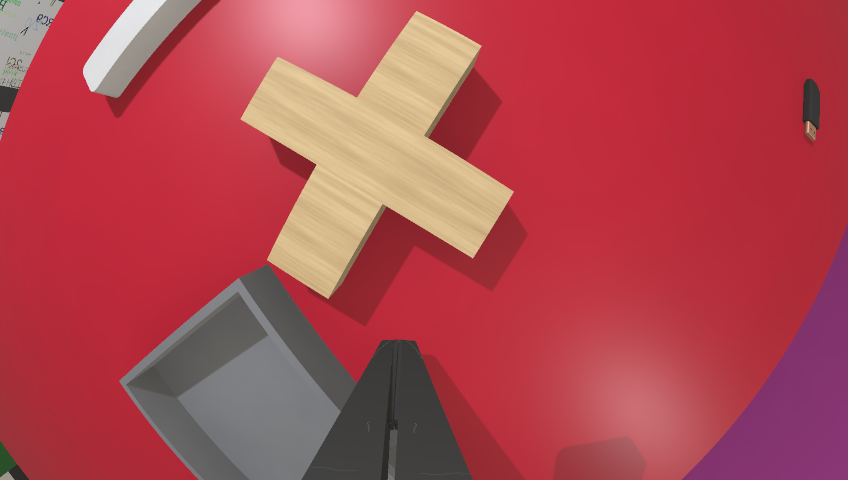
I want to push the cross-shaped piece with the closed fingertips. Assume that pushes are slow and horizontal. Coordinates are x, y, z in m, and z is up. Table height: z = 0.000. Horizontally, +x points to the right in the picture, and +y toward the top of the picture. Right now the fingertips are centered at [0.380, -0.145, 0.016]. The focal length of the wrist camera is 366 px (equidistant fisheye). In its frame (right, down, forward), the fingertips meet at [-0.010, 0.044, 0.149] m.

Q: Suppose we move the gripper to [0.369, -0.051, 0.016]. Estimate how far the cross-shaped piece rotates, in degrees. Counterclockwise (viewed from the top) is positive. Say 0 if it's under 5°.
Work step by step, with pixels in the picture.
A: The push goes from [399, 345] to [369, 114].
In the picture, it goes mostly up.
The center of mass is at [373, 153].
The push's line passes through the center of mass.
Pushing up, through the center of mass, slides it with almost no turn.
Answer: 0

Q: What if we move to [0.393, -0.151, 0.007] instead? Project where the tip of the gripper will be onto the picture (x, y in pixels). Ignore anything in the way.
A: [430, 350]

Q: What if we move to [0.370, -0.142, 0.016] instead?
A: [375, 338]
